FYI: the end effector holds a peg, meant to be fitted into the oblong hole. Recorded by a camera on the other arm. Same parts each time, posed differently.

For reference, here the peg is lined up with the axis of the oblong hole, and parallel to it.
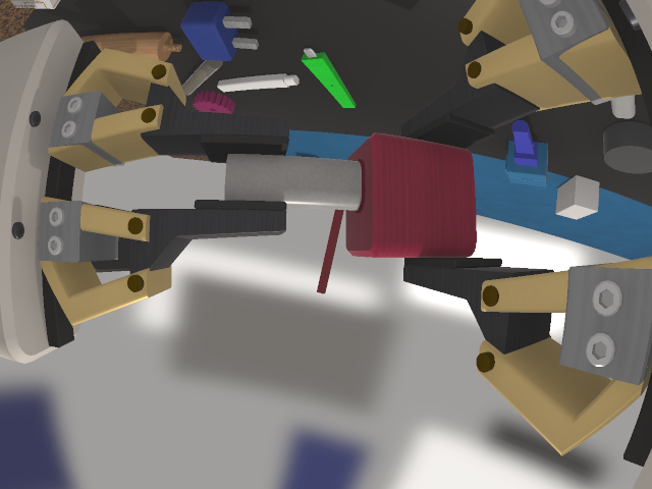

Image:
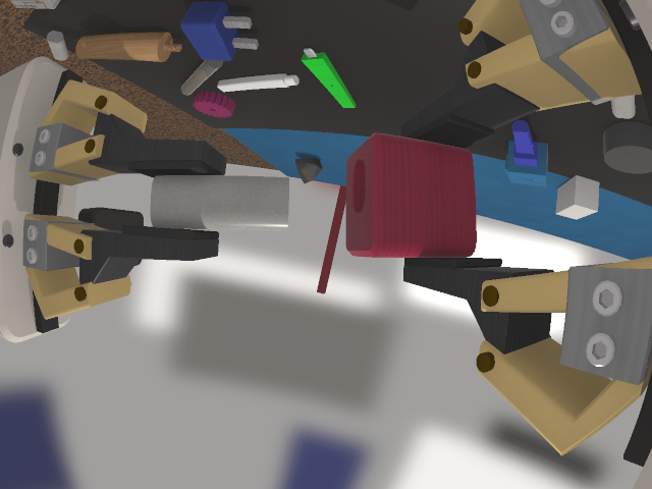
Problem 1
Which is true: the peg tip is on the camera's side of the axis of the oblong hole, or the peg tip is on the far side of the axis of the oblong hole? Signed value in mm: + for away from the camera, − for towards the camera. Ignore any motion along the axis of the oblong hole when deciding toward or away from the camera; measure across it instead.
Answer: -2

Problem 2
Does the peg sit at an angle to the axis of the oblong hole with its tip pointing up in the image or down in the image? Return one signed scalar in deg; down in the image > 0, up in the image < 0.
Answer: 0.0

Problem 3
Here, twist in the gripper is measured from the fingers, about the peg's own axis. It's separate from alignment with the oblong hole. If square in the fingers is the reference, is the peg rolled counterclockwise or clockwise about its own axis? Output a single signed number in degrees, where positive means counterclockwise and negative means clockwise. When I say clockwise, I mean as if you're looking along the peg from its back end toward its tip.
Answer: -1.5

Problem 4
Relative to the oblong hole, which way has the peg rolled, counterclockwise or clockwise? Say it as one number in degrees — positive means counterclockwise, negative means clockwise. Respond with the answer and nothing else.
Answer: -5.0
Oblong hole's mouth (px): (358, 185)

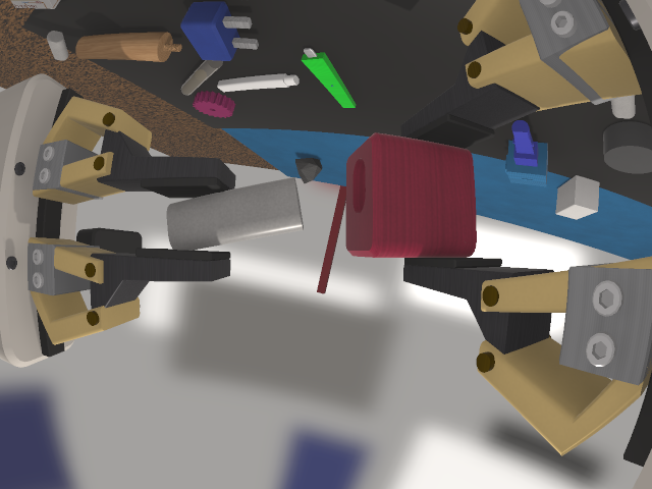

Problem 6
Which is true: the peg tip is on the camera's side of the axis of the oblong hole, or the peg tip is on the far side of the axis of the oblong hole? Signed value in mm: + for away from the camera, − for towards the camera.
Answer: -4

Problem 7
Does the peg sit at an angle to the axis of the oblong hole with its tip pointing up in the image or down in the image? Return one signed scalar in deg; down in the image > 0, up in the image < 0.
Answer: -12.6

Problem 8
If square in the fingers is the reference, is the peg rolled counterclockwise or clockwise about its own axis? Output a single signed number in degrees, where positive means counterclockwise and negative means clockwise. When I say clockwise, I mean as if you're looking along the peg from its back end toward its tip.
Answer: 3.4

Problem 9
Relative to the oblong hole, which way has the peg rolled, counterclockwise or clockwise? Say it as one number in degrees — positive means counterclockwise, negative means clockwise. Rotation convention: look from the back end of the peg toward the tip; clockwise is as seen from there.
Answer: 4.7
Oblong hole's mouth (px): (358, 185)

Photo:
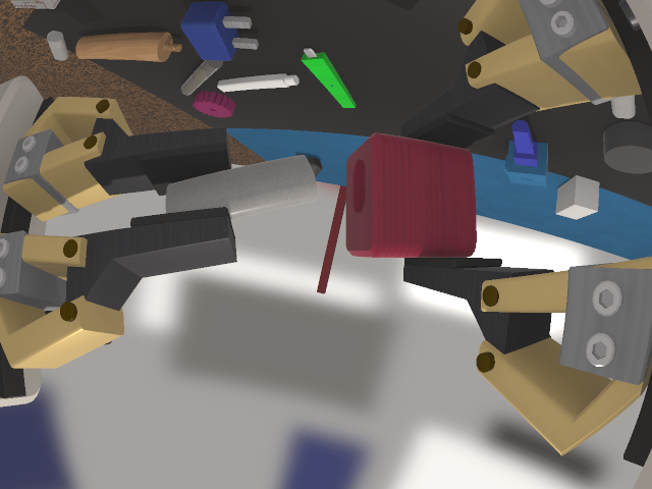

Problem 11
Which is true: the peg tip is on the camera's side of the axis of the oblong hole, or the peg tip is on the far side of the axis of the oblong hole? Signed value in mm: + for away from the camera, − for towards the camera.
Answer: -6

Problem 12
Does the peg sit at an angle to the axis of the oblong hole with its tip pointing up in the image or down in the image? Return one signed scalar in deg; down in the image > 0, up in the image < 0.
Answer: -13.8

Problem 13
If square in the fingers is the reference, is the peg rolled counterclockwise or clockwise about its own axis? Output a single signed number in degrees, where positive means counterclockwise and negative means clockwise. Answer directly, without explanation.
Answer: 21.4

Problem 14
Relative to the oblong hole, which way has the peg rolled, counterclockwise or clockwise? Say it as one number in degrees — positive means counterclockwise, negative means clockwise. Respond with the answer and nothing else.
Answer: 39.6
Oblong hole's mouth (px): (358, 185)

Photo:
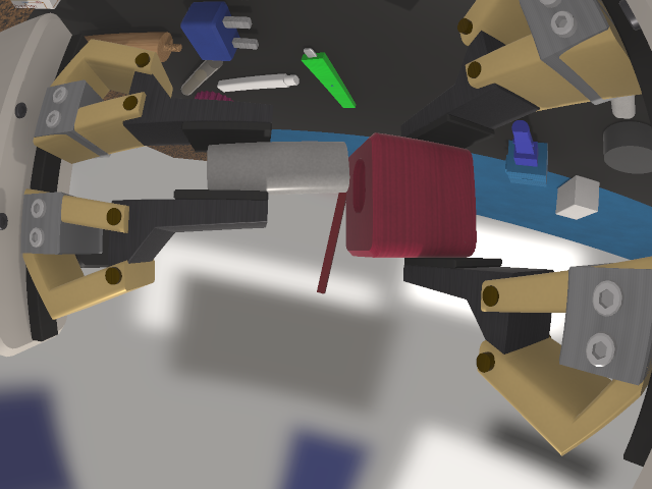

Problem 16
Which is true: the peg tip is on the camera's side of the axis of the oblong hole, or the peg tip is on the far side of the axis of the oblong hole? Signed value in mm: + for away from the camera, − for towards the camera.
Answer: -2

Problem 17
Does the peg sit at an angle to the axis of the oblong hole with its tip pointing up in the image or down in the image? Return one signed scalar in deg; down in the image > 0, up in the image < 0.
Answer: -4.5

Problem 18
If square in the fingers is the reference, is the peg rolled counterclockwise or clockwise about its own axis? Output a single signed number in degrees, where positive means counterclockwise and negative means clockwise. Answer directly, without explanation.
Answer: 0.0

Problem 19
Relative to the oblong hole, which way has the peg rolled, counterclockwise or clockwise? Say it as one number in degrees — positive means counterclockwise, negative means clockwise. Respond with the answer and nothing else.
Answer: 0.2
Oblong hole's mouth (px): (358, 185)
